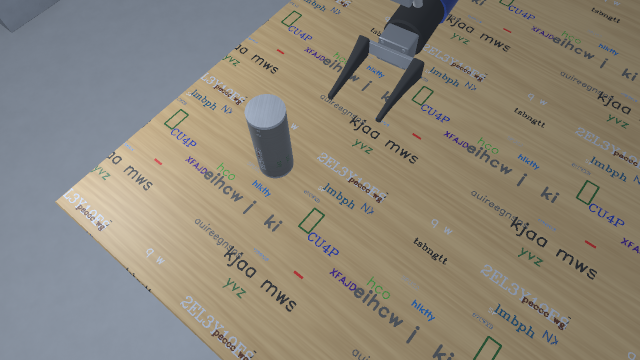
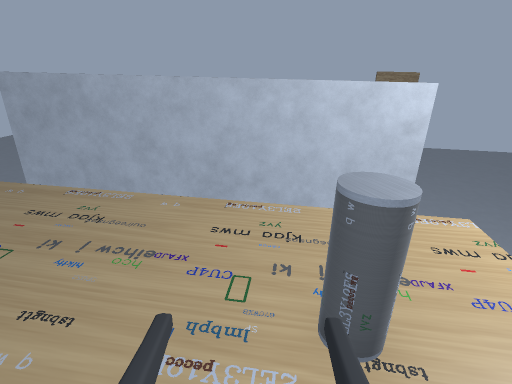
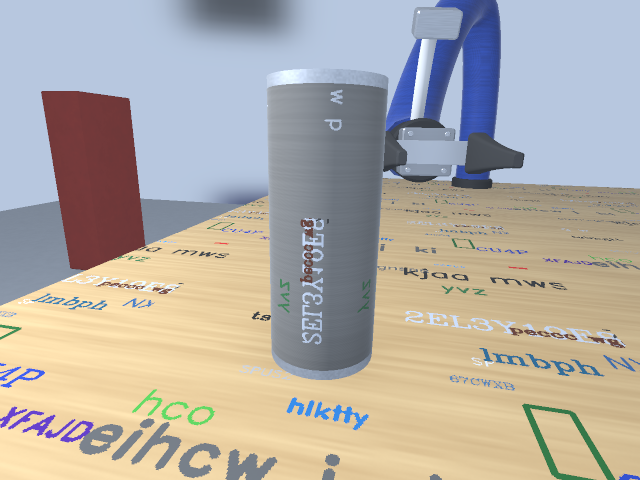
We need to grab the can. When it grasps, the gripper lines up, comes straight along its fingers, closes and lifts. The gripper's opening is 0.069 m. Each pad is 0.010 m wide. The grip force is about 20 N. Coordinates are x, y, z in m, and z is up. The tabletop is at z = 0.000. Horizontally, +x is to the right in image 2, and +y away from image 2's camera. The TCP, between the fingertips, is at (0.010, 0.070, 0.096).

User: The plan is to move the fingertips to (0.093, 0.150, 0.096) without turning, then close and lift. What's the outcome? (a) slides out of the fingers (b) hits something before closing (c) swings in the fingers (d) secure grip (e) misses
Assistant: d
